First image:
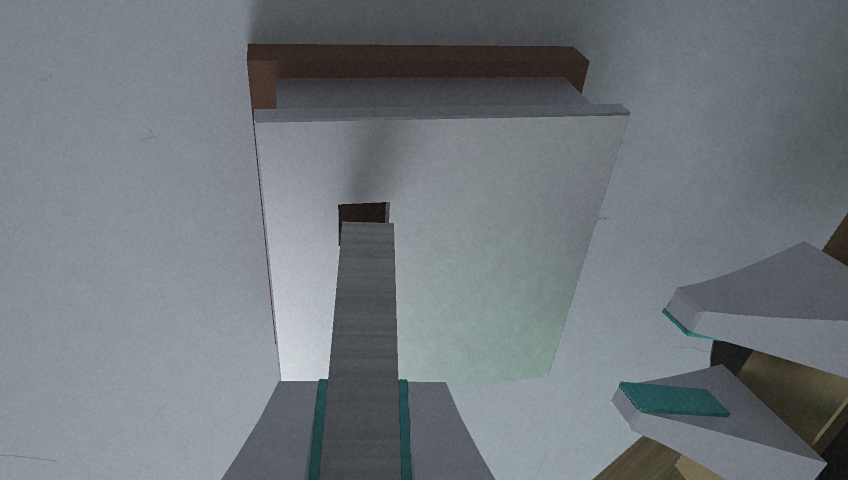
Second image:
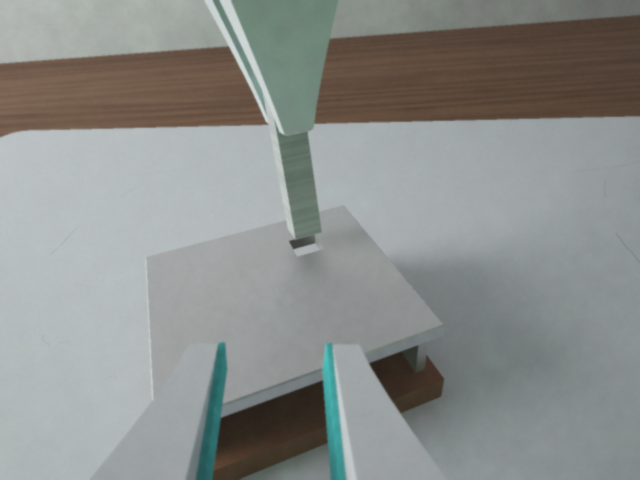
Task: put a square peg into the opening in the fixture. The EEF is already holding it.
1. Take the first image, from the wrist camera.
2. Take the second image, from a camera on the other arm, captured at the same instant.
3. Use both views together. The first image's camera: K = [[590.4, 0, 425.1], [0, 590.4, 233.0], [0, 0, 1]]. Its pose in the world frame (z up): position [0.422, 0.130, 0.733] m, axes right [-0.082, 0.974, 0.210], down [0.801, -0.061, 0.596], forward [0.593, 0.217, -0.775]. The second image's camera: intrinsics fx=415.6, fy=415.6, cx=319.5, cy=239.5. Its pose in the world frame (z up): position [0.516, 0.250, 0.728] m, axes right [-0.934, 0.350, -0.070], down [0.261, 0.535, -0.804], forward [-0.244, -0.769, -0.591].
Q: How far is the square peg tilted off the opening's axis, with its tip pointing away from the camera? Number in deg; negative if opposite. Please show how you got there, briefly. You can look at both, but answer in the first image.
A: If it were straight, the square peg would be seen about 39° from end-on
It's seen about 38° from end-on
Its tail end leans 39 - 38 = 1° nearer to the camera, so its tip points further from the camera
Answer: 1

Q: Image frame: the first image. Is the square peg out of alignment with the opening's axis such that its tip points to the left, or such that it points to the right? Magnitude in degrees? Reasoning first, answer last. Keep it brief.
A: Tip at [367, 242]
30 mm back along its center line: [363, 376]
If it were straight, that would be at [396, 374]
The difference has a component of 32.8 px to the left
At about 7.3 px/mm, that's 32.8 / 7.3 = 4.5 mm
Its tail end leans asin(4.5 / 30) = 9° that way, so its tip points to the right
Answer: Right, 9°

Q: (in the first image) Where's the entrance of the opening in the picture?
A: [363, 224]

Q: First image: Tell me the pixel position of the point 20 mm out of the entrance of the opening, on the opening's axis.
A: [380, 297]

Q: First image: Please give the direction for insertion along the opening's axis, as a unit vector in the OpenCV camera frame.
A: [-0.21, -0.60, 0.77]

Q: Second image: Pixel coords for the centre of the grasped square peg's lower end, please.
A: [304, 230]

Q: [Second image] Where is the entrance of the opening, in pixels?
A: [306, 244]

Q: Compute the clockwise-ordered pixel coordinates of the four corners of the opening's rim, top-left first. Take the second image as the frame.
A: [288, 240], [314, 233], [324, 248], [297, 256]

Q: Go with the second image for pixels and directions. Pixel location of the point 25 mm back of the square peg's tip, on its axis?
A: [292, 156]

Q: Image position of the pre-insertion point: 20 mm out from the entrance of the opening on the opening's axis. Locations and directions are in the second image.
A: [300, 192]

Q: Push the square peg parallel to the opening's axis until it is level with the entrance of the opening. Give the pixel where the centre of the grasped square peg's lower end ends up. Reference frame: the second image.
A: [306, 244]

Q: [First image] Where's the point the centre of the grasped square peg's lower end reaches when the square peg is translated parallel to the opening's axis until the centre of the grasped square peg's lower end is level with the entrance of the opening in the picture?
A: [363, 224]

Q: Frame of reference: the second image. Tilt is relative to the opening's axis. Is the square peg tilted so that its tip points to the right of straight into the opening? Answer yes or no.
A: yes

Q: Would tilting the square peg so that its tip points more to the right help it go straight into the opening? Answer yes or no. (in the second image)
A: no
